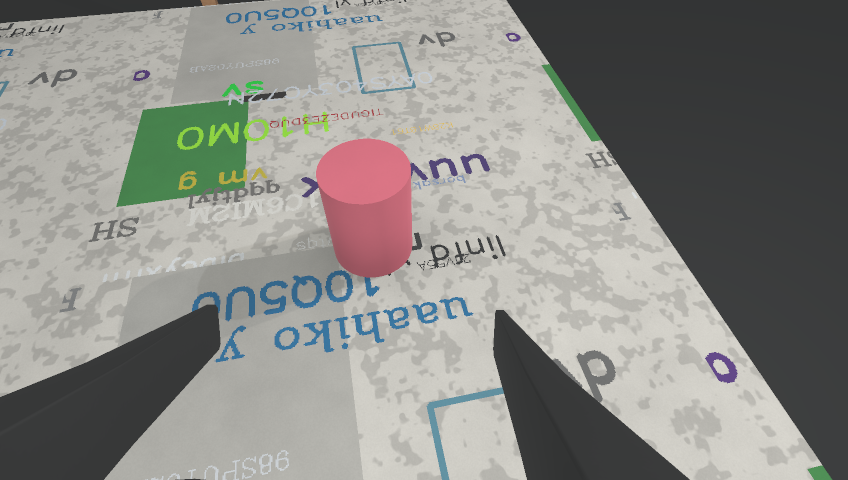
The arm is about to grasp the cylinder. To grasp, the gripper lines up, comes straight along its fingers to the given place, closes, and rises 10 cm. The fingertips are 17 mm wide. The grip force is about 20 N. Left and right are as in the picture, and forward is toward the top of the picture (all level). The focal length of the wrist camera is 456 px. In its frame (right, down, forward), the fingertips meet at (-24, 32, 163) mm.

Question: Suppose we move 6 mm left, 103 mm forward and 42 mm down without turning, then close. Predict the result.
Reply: It's held firmly, and lifts cleanly.
